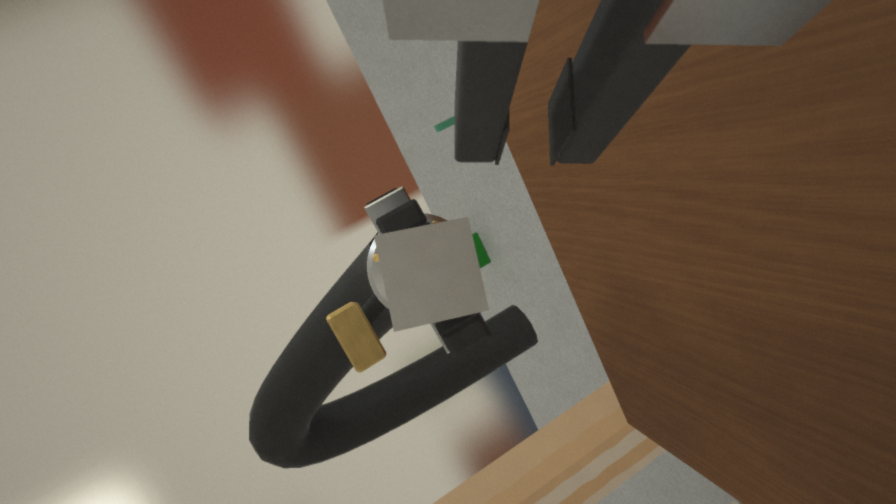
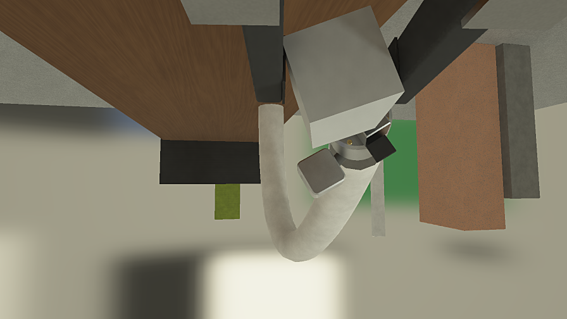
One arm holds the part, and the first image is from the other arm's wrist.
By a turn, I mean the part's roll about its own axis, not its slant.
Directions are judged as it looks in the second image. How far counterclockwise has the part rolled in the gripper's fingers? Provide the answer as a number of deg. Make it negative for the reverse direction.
18
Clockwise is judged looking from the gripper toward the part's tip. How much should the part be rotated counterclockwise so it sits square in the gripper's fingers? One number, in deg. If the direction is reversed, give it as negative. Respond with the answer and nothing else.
-18
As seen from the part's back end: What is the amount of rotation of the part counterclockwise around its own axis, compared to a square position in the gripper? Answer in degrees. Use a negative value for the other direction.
18
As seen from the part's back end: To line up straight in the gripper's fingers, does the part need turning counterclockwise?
no
